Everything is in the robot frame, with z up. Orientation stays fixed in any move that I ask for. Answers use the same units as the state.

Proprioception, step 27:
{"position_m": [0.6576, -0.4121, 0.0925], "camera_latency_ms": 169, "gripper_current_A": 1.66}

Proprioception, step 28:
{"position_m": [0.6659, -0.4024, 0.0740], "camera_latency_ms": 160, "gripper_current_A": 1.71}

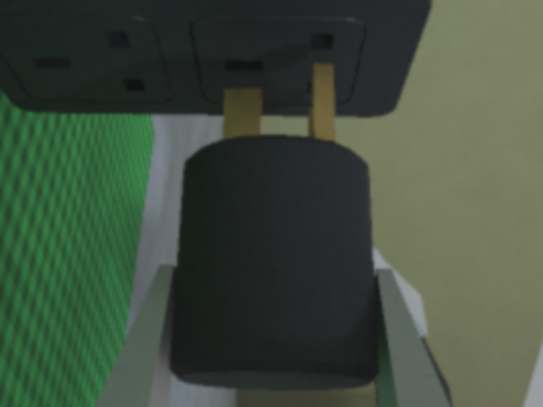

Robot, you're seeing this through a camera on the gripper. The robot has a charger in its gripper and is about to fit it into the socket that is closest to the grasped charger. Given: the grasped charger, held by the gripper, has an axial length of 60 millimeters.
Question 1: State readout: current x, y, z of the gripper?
[0.6659, -0.4024, 0.0740]
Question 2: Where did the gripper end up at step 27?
[0.6576, -0.4121, 0.0925]
